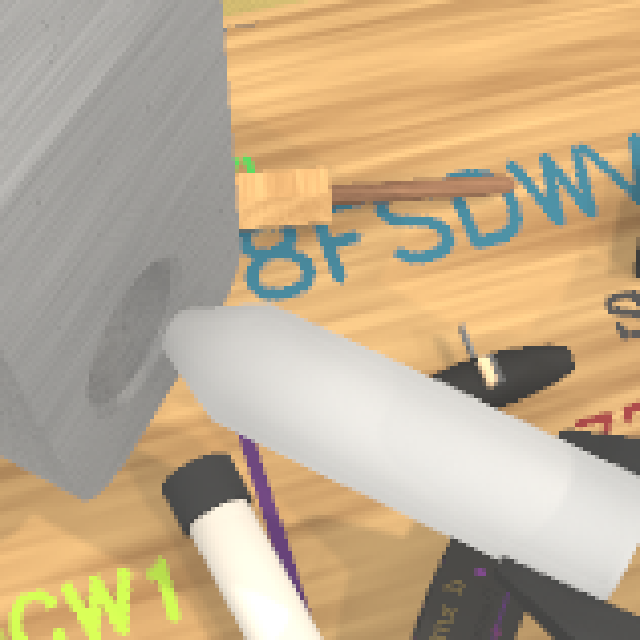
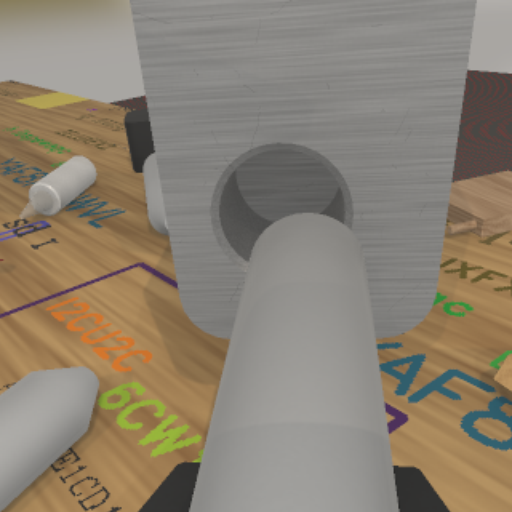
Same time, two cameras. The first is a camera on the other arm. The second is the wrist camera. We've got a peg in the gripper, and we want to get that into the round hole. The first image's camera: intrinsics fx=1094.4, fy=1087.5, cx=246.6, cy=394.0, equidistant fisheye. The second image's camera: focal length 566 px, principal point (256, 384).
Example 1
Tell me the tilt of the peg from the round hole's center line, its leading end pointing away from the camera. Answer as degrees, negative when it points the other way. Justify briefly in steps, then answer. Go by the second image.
If it were straight, the peg would be seen about 23° from end-on
It's seen about 23° from end-on
Its tail end leans 23 - 23 = 0°
Answer: 0

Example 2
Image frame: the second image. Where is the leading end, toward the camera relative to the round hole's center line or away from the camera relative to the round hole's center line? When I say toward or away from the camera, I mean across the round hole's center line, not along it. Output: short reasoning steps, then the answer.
The second image: leading end at (308, 241), round hole at (281, 217)
The first image: leading end at (174, 330), round hole at (137, 337)
Let g be the gap along the axis, d the offset away from the second image's camera, and s the offset to the right in the second image
s ≈ 6.5 mm
In the second image it looks 4.0 mm out along the axis: 0.36 g + 0.93 d - 0.06 s = 4.0
In the first image it looks 5.5 mm out along the axis: 0.94 g + 0.3 d + 0.16 s = 5.5
Solving: g = 3.7 mm, d = 3.3 mm
Answer: away
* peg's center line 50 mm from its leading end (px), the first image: (425, 449)
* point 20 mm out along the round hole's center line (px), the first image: (235, 385)
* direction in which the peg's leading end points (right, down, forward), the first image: [-0.88, -0.42, 0.23]
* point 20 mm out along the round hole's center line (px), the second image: (275, 255)
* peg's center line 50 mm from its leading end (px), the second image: (301, 374)
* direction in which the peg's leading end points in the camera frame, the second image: [0.09, -0.60, 0.79]
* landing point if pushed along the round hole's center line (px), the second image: (308, 234)
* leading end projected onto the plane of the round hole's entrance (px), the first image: (157, 322)

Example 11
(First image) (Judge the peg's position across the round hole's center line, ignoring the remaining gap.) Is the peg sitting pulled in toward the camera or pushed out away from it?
Pushed out away from the camera, 6.1 mm.
